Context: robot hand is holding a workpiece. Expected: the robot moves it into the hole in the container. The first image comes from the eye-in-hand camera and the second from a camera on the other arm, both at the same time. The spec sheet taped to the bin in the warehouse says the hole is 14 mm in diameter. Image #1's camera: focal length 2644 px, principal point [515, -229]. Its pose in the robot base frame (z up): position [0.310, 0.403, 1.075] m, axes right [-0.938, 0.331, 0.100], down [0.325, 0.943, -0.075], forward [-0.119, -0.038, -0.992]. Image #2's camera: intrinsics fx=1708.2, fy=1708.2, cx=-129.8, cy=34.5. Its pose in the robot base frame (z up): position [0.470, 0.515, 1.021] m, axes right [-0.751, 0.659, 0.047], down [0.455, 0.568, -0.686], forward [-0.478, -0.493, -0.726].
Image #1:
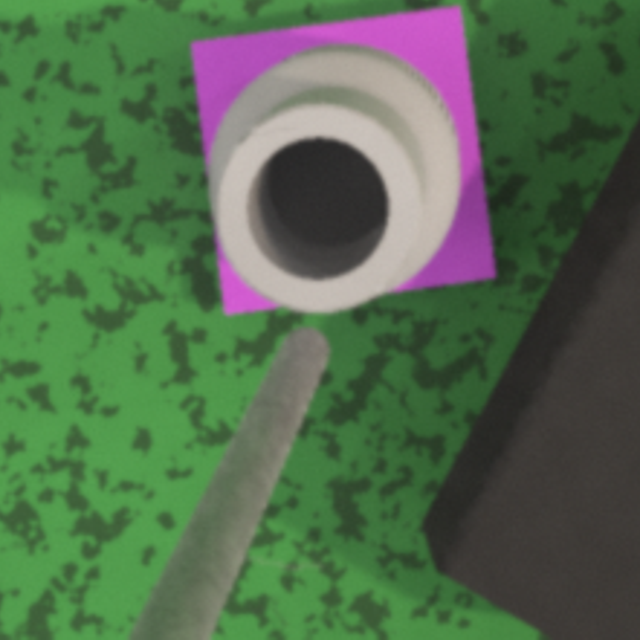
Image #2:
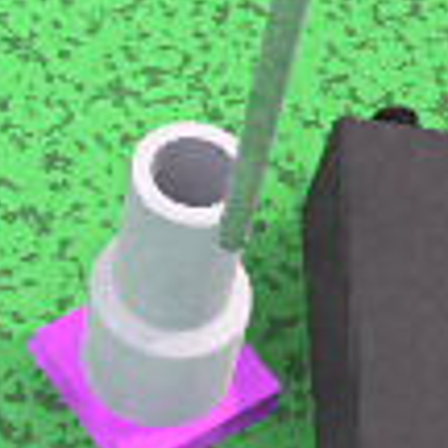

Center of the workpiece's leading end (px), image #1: [305, 351]
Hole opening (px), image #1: [318, 208]
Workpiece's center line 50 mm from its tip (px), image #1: [244, 479]
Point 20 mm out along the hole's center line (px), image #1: [306, 230]
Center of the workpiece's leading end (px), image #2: [231, 238]
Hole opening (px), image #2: [194, 171]
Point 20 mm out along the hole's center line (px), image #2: [210, 91]
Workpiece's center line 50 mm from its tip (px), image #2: [280, 40]
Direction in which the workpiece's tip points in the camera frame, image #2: [0.04, 0.61, 0.79]
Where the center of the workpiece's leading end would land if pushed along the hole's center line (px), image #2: [231, 240]
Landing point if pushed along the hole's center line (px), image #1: [305, 350]
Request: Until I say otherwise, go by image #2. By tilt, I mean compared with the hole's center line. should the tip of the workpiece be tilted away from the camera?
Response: no
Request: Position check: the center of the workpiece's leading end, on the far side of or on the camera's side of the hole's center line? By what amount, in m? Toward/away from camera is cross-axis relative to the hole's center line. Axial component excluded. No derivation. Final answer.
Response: Camera's side, 0.0114 m
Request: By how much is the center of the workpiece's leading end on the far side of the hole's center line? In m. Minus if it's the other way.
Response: -0.0114
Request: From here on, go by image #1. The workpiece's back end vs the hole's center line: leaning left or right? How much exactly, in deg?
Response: Left, 2°
